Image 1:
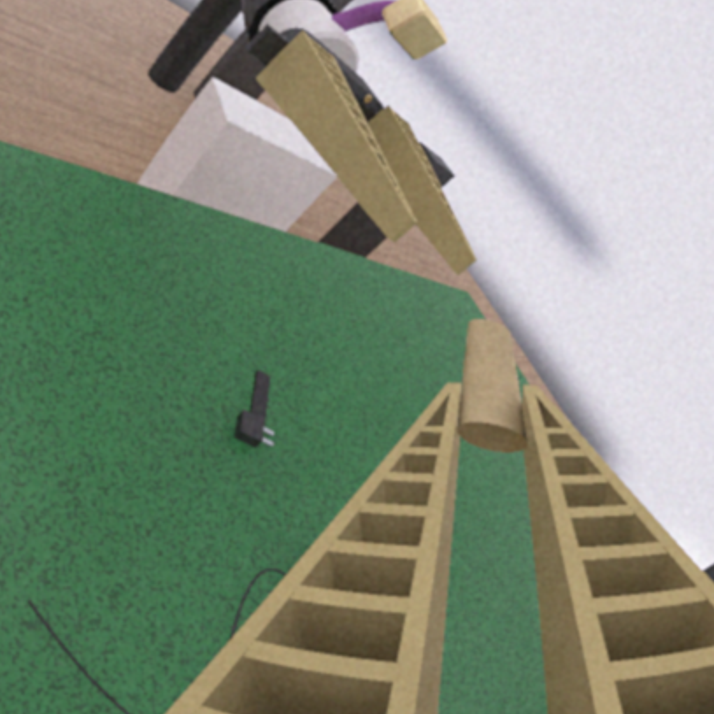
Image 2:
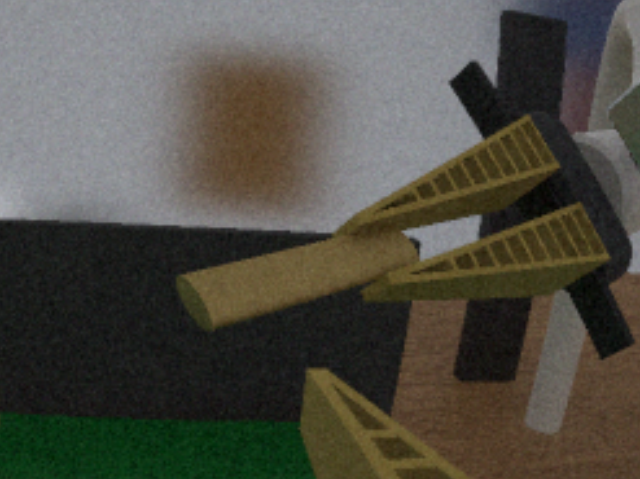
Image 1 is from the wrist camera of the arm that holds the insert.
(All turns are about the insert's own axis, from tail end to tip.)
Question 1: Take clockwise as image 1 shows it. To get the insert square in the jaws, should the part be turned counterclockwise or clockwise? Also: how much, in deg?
Counterclockwise, 15°
